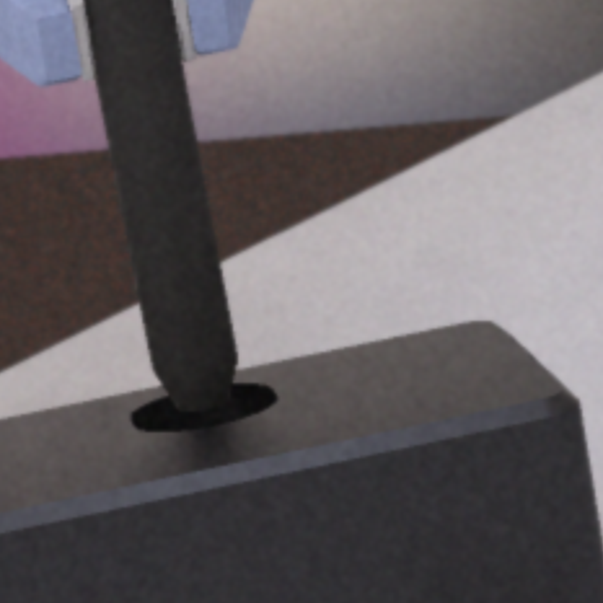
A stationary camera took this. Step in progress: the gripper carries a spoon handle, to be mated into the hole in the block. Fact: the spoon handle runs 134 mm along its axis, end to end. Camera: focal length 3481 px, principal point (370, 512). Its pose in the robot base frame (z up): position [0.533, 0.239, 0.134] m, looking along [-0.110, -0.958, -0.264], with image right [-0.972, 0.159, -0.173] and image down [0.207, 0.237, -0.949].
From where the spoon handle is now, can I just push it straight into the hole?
Yes. It's lined up and straight, so slide it straight in.
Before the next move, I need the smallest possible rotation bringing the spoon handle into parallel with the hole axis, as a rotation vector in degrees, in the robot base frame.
[0, 0, 0]
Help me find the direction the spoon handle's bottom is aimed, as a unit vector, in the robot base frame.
[0.00, 0.00, -1.00]
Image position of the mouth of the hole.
(203, 407)
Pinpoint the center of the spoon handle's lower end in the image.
(202, 402)
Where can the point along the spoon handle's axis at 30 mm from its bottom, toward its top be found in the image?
(145, 104)
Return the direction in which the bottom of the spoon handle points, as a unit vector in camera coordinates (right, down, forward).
[0.17, 0.95, 0.26]
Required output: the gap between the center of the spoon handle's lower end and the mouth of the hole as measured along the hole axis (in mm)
0 mm
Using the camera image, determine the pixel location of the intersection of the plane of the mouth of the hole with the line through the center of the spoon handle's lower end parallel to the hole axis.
(203, 407)
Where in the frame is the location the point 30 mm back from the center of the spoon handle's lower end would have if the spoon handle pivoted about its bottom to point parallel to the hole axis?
(145, 104)
